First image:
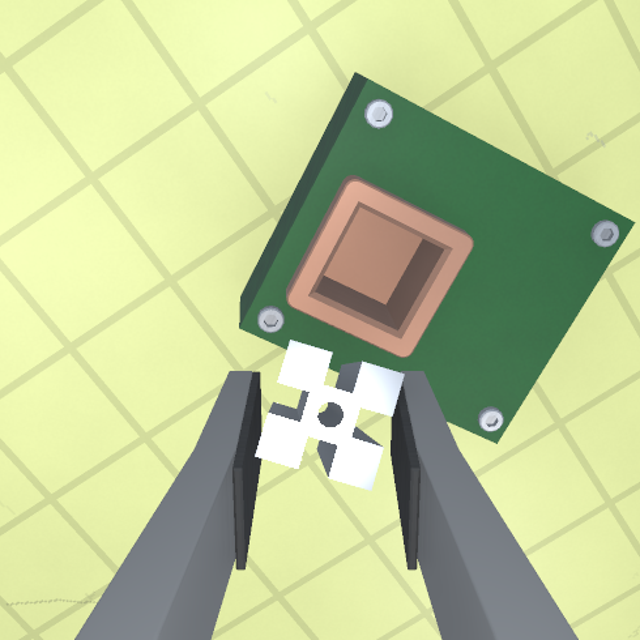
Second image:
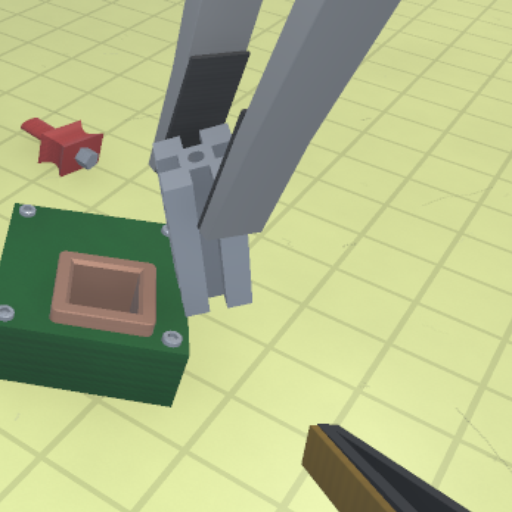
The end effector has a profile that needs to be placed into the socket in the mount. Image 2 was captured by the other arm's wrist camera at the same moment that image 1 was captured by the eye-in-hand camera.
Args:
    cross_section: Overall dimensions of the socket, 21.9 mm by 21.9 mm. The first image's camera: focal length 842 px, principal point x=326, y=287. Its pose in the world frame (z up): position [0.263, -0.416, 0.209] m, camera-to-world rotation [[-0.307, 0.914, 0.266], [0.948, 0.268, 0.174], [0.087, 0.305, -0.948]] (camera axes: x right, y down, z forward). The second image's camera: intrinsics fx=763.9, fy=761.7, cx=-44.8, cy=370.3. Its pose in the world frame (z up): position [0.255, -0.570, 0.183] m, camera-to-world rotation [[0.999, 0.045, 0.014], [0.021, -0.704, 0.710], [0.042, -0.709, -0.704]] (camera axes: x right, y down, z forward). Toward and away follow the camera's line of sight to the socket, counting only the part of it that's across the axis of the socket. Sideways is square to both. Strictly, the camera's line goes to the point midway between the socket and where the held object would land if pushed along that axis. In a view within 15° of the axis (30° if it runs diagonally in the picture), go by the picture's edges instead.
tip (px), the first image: x=318, y=403
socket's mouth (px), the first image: x=380, y=272
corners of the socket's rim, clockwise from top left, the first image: x=360, y=208, x=445, y=250, x=399, y=332, x=315, y=293
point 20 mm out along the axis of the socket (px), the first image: x=395, y=300
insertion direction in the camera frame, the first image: [-0.09, -0.31, 0.95]
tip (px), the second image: x=212, y=286
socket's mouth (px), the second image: x=105, y=285
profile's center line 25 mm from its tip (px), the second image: x=205, y=231
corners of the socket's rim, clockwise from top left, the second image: x=74, y=260, x=140, y=270, x=138, y=311, x=69, y=301
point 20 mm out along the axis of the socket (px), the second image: x=117, y=234
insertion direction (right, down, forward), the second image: [-0.04, 0.71, 0.70]
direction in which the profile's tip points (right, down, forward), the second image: [0.34, 0.56, 0.76]
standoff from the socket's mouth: 5.4 mm
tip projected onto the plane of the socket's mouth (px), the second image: x=207, y=299
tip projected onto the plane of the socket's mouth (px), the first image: x=316, y=393
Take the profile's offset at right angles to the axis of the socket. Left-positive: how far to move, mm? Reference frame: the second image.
32.2 mm
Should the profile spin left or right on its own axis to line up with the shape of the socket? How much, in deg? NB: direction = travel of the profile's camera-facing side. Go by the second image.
9 degrees left
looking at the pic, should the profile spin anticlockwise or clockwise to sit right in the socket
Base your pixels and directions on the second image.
clockwise
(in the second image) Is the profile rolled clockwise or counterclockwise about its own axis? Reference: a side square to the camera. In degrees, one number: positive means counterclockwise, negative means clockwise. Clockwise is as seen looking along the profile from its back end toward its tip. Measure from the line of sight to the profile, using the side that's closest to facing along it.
6
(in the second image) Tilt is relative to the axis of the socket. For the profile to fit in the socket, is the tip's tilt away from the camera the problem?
Yes
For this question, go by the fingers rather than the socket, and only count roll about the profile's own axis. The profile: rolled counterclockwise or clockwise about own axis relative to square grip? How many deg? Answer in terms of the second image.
17 degrees clockwise
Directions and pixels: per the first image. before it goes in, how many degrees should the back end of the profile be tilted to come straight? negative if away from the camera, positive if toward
-23°
